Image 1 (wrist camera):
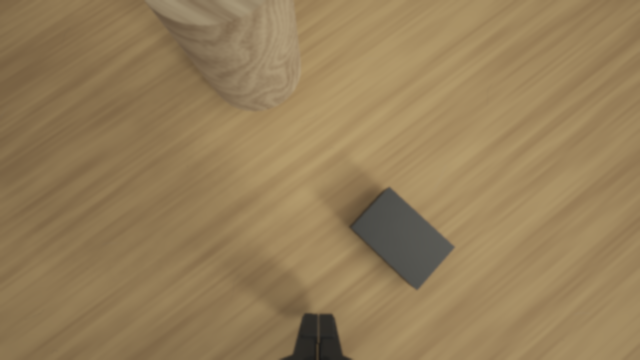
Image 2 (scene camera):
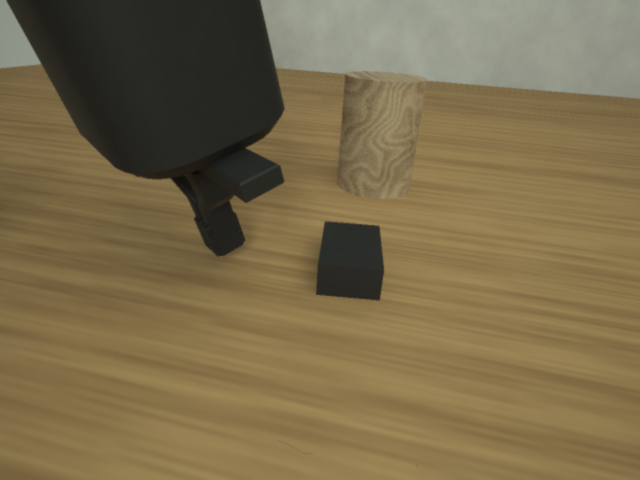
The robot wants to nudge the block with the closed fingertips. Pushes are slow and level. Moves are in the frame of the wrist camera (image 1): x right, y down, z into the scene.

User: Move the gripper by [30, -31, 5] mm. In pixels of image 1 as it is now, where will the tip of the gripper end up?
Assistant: [387, 249]

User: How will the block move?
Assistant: It slides along with almost no turn.

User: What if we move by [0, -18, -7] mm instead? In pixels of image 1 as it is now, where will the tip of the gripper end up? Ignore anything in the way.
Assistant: [318, 291]

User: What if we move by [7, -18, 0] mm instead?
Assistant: [336, 284]
